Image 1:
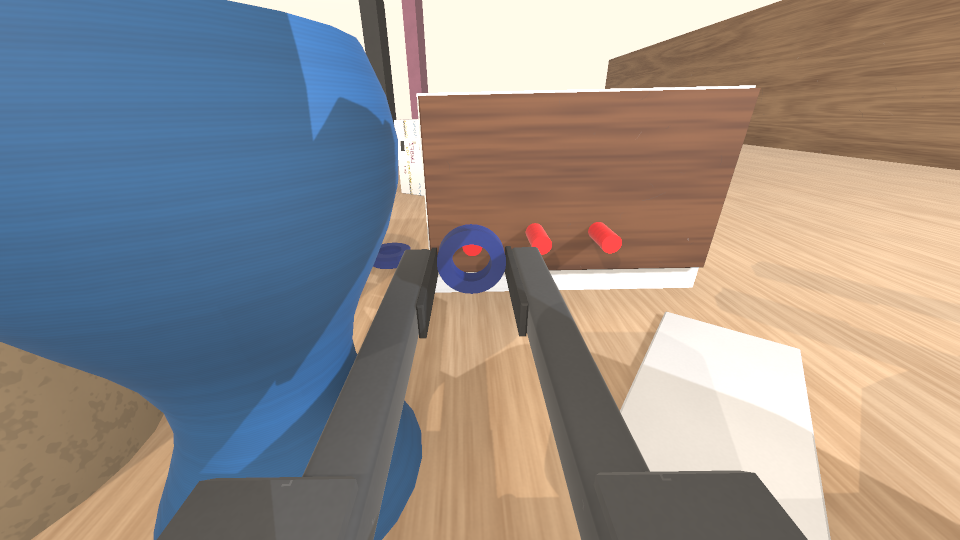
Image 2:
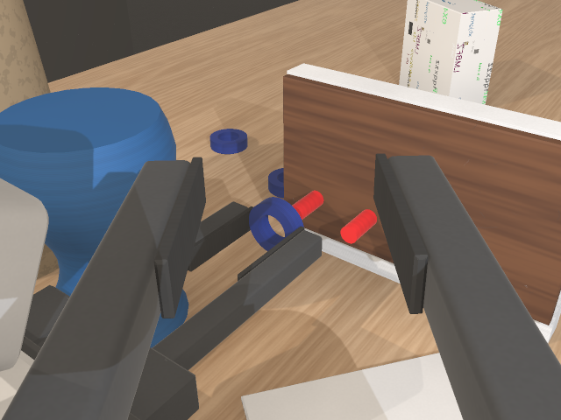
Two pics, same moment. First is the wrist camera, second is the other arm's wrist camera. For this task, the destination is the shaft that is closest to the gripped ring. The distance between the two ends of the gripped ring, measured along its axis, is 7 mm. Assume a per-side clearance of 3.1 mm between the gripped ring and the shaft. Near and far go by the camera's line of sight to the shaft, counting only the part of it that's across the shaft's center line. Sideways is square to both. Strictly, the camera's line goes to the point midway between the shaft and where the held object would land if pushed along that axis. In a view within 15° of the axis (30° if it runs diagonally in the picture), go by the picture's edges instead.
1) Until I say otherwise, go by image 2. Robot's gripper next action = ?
It's lined up and straight, so slide it straight on.
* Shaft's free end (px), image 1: (472, 247)
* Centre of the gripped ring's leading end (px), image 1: (471, 255)
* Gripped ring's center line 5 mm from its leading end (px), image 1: (471, 261)
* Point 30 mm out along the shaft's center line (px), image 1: (473, 283)
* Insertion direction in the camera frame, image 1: [0.00, -0.45, 0.89]
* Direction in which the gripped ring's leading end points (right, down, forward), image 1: [-0.01, -0.45, 0.89]
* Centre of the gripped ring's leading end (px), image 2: (281, 222)
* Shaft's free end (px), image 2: (294, 214)
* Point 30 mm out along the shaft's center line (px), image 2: (249, 247)
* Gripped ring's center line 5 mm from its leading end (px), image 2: (274, 228)
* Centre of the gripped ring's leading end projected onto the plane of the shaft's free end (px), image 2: (293, 213)
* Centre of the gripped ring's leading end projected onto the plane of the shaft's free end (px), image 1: (471, 246)
